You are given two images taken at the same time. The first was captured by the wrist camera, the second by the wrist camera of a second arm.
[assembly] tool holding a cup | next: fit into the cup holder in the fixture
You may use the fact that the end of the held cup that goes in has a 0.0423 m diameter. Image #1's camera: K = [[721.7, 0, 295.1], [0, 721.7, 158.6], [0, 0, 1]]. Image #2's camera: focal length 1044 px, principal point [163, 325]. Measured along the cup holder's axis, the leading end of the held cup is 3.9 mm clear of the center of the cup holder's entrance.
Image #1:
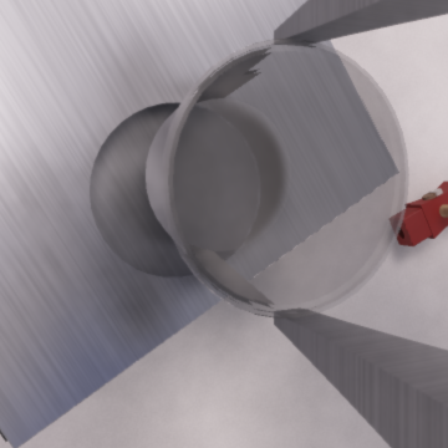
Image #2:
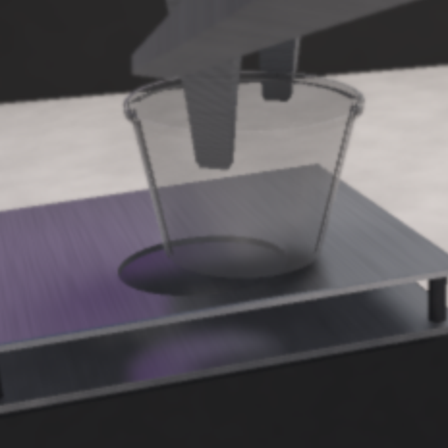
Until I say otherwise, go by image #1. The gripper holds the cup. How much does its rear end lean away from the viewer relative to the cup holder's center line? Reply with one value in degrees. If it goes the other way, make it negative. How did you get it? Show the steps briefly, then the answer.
Leading end at [223, 174]
30 mm back along its center line: [276, 177]
If it were straight, that would be at [267, 172]
The difference has a component of 9.0 px away from the viewer
At about 4.03 px/mm, that's 9.0 / 4.03 = 2.2 mm
Its rear end leans asin(2.2 / 30) = 4° that way, so its leading end points toward the viewer
Final answer: 4
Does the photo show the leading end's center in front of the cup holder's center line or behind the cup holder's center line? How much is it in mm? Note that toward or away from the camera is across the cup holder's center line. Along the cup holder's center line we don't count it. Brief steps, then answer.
Image #1: leading end at [223, 174], cup holder at [179, 189]
Image #2: leading end at [243, 246], cup holder at [202, 263]
Let g be the gap along the axis, d the offset away from image #1's camera, and s the offset downward in image #1
s ≈ -3.8 mm
In image #1 it looks 11.3 mm out along the axis: 0.28 g + 0.96 d + 0.03 s = 11.3
In image #2 it looks 3.8 mm out along the axis: 0.94 g - 0.11 d - 0.33 s = 3.8
Solving: g = 4.0 mm, d = 10.7 mm
Final answer: Behind, 10.7 mm
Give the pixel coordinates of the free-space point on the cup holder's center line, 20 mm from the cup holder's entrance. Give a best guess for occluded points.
[203, 190]
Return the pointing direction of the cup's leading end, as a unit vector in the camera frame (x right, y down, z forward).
[-0.49, 0.00, 0.87]
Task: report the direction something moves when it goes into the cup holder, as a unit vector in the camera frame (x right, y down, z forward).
[-0.43, 0.03, 0.90]
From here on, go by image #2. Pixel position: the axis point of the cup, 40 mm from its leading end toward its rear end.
[242, 99]
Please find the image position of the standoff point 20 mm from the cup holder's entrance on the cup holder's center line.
[196, 192]
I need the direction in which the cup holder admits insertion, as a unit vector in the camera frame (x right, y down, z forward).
[0.09, 0.91, 0.40]
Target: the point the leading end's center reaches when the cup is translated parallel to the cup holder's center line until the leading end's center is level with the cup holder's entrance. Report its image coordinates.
[243, 259]
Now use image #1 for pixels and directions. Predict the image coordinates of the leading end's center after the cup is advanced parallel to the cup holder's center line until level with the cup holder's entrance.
[218, 174]
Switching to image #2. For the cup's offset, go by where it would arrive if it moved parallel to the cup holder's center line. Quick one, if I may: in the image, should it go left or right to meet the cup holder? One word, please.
left
